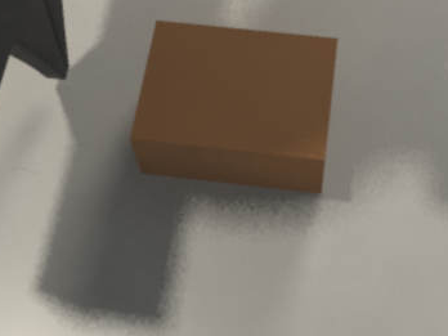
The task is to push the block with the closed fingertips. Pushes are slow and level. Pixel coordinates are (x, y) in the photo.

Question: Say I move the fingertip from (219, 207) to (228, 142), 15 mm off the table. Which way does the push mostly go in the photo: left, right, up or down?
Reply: up

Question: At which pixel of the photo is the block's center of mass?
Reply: (238, 106)

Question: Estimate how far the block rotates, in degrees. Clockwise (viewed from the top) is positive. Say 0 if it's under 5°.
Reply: 0
